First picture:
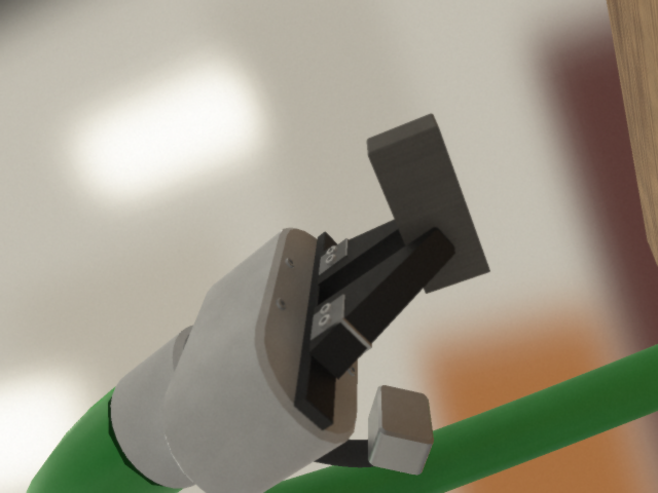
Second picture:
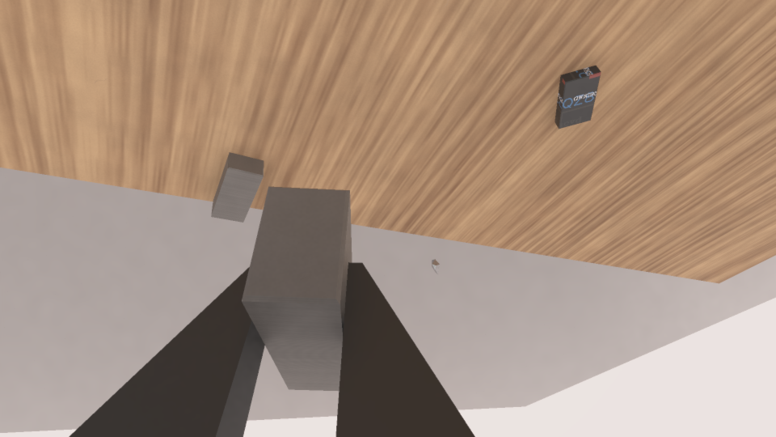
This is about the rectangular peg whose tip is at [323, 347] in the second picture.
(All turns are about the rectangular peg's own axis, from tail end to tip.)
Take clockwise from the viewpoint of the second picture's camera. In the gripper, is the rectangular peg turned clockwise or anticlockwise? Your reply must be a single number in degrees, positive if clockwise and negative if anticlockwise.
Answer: +2
